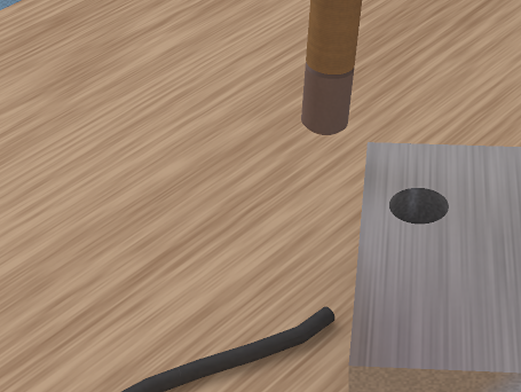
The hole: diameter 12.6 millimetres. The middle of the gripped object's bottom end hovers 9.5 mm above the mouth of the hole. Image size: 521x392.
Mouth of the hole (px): (418, 205)
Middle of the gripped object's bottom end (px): (324, 124)
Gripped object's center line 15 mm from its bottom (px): (330, 61)
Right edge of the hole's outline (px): (448, 205)
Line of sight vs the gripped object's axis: 58°
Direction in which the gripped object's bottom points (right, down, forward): [-0.09, 0.68, 0.72]
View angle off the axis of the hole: 53°
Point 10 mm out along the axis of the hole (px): (421, 165)
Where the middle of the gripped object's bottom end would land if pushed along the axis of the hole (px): (324, 161)
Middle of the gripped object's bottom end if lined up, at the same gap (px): (421, 167)
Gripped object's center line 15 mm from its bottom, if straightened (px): (322, 60)
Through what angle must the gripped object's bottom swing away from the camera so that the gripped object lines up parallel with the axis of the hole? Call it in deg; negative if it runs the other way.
0
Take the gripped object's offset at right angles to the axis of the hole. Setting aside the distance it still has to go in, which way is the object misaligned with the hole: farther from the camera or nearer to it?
Farther
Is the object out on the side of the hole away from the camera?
Yes
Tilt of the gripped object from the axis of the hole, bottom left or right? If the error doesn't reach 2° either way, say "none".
Left
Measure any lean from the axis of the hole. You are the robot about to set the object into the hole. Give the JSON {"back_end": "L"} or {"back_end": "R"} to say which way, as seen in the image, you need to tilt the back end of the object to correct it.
{"back_end": "L"}
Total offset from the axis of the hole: 26 mm
